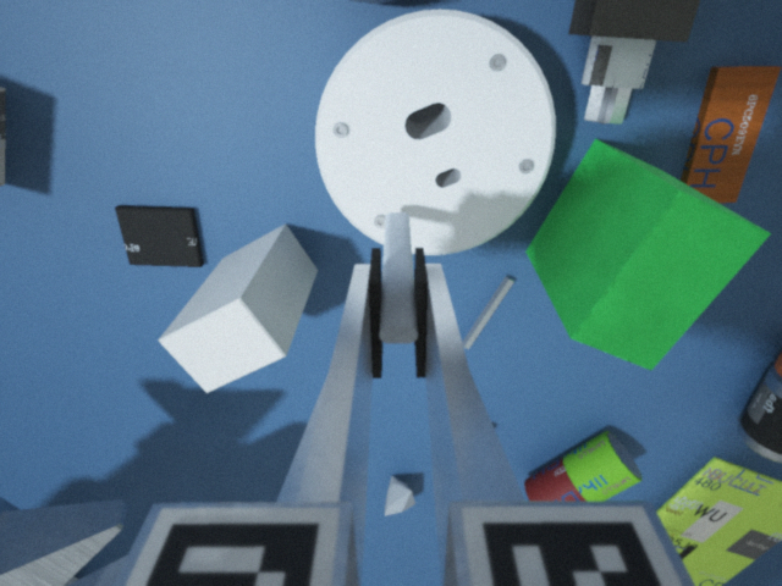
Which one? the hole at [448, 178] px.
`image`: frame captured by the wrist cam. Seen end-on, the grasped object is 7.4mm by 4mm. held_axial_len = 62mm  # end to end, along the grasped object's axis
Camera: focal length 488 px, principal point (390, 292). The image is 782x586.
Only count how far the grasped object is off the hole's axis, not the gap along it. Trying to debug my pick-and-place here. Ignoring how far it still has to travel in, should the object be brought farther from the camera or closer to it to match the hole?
Closer
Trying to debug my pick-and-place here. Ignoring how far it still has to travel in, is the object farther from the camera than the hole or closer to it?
Farther
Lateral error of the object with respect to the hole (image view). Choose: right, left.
Left
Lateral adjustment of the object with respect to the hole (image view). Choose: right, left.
Right
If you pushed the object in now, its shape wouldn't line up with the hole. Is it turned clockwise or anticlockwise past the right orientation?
It's turned clockwise past it.
